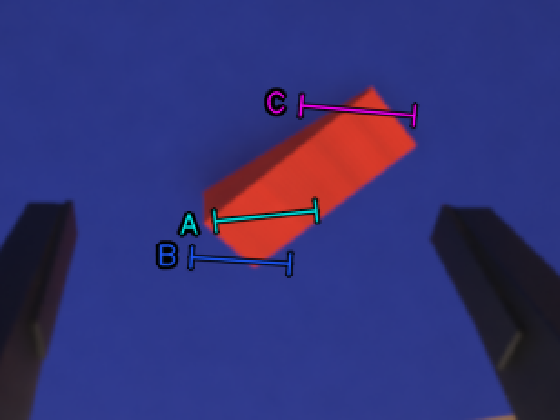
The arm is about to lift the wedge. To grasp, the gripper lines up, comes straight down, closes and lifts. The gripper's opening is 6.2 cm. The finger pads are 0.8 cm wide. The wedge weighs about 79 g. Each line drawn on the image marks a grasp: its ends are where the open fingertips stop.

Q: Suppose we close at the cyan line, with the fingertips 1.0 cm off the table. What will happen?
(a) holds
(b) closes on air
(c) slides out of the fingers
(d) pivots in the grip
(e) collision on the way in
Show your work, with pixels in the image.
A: Open fingertips: (215, 221) and (316, 210)
Way in: a finger hits the wedge at (318, 218).
Answer: e
